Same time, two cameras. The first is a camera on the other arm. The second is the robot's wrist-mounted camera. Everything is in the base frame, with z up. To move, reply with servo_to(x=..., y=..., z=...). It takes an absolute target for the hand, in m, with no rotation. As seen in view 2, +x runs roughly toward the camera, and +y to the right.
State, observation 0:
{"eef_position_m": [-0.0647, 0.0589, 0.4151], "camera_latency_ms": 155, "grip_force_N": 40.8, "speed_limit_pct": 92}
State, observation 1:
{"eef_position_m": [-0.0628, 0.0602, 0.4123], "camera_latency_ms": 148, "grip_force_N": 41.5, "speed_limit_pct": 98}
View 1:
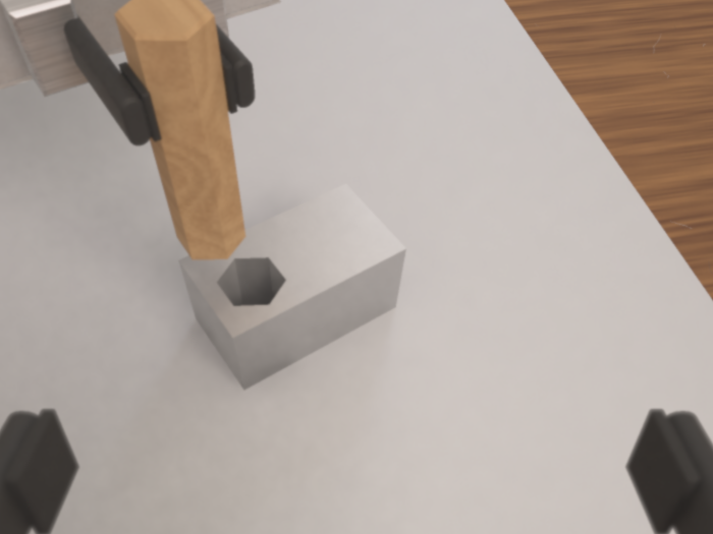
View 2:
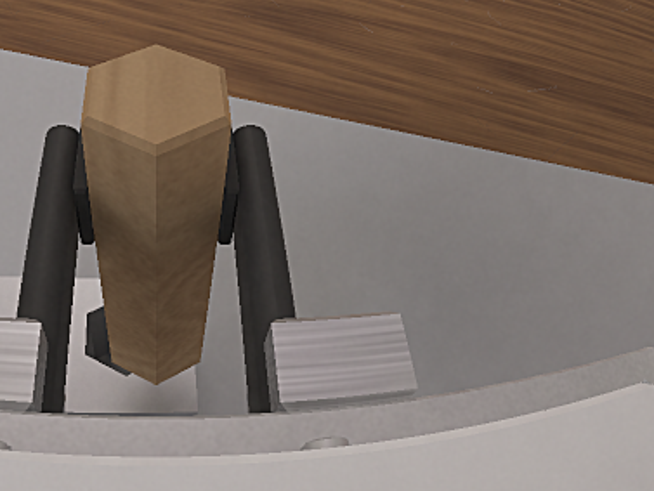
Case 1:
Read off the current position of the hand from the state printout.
[-0.0628, 0.0602, 0.4123]
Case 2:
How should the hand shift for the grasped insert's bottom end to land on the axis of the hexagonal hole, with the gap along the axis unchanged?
servo_to(x=-0.0732, y=0.0525, z=0.4123)
